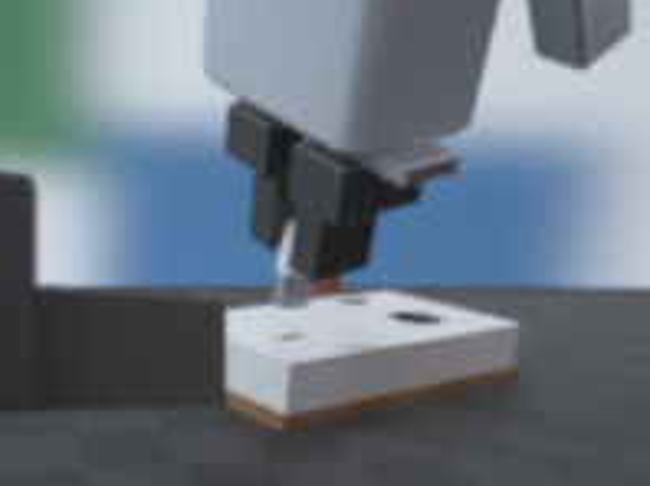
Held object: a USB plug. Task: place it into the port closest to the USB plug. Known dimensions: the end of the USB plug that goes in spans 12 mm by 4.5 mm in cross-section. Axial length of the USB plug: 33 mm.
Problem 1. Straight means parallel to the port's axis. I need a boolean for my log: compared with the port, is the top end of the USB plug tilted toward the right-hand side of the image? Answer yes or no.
yes
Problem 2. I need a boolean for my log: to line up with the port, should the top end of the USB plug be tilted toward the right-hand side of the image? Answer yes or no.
no
